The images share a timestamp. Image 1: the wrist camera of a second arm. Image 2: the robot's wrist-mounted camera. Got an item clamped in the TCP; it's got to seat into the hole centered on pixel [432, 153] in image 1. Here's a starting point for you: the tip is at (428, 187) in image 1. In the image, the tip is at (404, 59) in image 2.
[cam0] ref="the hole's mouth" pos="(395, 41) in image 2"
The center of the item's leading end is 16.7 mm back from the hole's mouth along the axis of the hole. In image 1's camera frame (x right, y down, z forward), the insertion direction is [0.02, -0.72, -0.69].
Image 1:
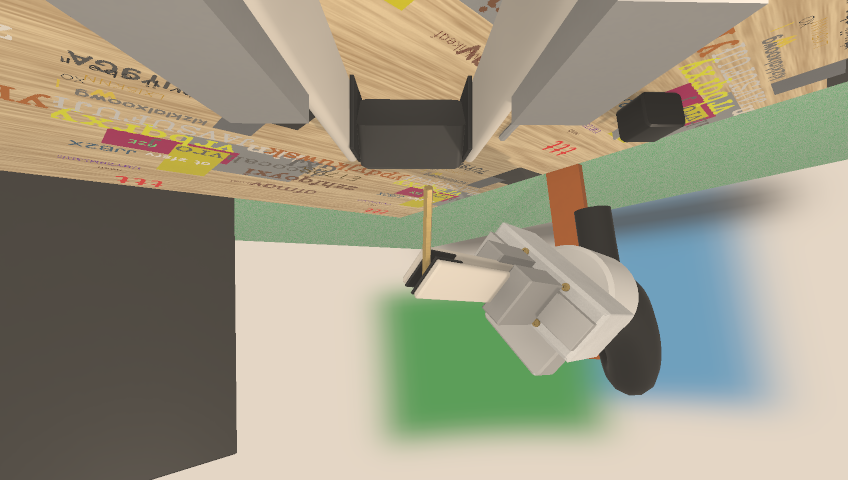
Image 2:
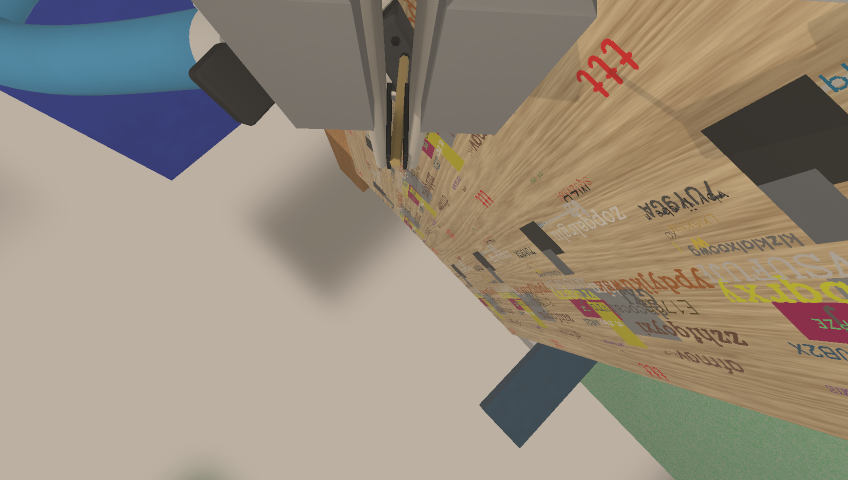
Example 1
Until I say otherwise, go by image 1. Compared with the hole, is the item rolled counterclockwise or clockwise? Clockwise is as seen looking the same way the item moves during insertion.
clockwise

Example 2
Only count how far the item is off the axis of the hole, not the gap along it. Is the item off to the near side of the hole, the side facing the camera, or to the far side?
far

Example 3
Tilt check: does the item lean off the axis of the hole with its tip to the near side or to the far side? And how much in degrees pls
far side, 3.2°
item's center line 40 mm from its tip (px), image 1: (426, 265)
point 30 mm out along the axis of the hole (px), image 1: (429, 221)
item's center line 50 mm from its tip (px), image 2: (396, 146)
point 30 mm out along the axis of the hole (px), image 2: (394, 81)
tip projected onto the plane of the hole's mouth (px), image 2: (404, 38)
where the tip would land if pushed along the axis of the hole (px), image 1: (429, 147)
